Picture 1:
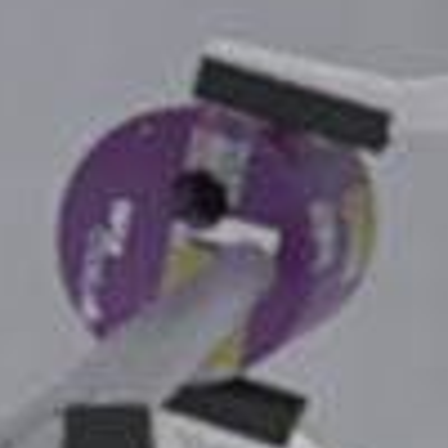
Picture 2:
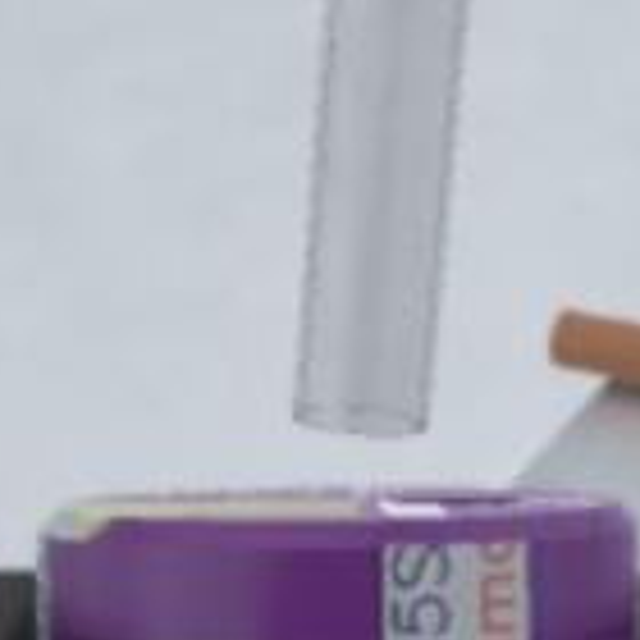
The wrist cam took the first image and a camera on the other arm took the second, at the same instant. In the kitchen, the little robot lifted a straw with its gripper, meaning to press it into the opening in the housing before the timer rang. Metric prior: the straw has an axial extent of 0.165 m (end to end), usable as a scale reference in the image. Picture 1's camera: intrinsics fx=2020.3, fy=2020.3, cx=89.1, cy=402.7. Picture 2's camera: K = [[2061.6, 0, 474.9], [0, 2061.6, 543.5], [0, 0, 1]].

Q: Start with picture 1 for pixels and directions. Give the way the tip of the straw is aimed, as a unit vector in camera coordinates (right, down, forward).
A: [0.20, -0.17, 0.97]

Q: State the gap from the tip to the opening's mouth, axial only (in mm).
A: 6.0 mm

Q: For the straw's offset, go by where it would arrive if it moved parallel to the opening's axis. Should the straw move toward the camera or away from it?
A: away

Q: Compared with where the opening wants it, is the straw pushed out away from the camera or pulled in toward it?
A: Pulled in

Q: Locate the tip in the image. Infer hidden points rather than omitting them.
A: [246, 270]

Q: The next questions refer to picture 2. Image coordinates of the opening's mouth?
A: [454, 501]

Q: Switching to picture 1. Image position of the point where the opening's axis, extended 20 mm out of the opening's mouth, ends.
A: [151, 217]

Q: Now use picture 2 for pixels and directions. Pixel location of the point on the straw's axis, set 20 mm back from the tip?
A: [388, 108]

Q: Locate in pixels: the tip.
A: [360, 420]

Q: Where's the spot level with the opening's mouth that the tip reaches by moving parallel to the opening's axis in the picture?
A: [361, 512]

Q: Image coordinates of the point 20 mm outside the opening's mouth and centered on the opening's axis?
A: [452, 217]

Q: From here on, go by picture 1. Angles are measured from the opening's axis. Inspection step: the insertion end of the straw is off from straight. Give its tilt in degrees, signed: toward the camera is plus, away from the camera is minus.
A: -12°

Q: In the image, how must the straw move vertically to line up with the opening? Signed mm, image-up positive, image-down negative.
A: +12.4 mm

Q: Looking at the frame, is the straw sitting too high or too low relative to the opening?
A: Too low

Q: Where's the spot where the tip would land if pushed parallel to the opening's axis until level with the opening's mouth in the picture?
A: [258, 264]

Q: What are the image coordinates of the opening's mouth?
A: [198, 200]
